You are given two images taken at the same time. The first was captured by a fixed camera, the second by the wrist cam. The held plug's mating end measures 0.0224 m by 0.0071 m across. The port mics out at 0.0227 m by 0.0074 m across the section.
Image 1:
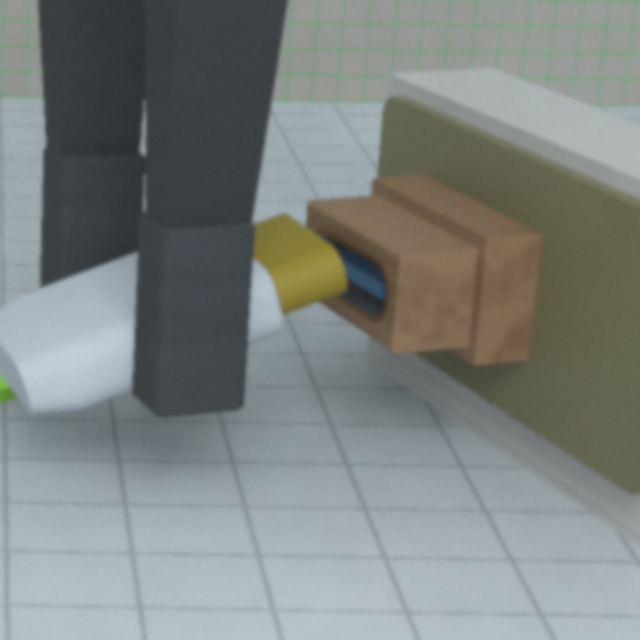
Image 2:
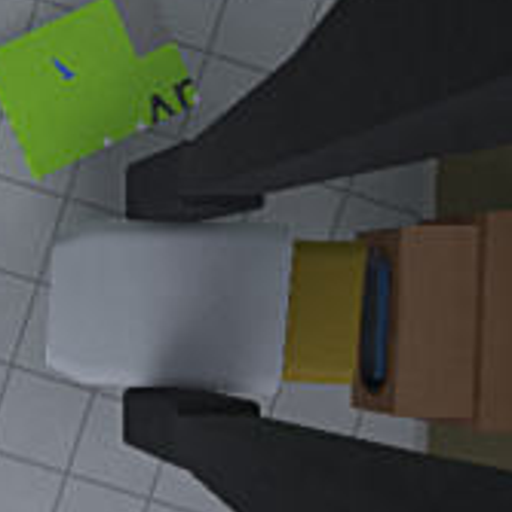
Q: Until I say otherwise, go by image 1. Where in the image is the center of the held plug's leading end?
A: (314, 250)
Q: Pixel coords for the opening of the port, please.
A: (347, 274)
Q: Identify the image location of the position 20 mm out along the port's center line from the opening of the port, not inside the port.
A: (215, 285)
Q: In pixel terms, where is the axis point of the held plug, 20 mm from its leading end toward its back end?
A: (182, 301)
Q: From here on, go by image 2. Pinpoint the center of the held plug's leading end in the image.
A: (356, 313)
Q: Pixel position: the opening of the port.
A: (375, 321)
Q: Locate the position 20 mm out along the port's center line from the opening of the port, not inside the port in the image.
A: (248, 322)
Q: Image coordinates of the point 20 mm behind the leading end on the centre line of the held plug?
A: (218, 307)
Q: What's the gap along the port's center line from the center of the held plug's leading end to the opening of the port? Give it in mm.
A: 4.7 mm
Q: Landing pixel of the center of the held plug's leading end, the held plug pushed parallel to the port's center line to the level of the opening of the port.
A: (387, 313)
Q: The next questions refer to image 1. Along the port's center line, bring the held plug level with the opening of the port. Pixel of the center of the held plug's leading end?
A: (345, 248)
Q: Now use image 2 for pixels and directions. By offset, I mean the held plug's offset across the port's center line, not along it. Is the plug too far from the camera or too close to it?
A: Too close to the camera, by 3.4 mm.
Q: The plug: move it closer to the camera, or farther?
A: Farther
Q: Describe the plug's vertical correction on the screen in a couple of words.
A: Move it down
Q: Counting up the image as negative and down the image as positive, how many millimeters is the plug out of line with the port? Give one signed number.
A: -1.3 mm
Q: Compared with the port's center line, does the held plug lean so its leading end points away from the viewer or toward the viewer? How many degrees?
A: 18° toward
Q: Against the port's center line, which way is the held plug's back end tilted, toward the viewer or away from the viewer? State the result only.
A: away
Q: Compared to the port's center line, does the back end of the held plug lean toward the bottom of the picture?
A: no
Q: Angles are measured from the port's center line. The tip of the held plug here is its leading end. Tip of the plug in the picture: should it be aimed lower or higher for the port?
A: higher
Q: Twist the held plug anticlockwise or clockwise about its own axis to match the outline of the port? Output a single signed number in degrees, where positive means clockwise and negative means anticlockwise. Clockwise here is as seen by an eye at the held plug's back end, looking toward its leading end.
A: 0
